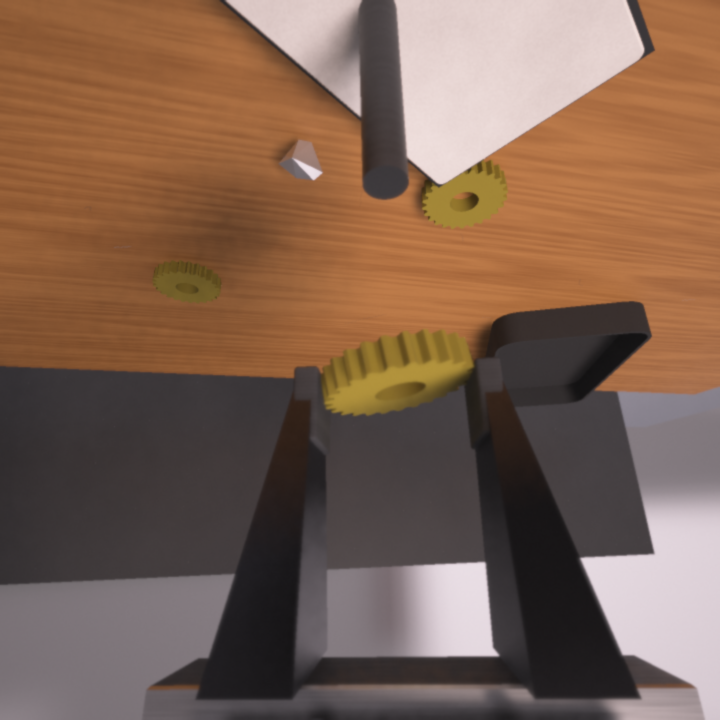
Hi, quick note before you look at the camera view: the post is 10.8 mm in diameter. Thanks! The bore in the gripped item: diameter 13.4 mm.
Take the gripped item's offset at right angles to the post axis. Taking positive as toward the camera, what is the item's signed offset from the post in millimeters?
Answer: -27.7 mm
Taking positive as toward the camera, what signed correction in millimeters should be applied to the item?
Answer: +27.7 mm
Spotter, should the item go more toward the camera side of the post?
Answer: Yes
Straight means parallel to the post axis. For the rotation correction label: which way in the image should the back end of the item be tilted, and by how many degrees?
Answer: Left, 10°
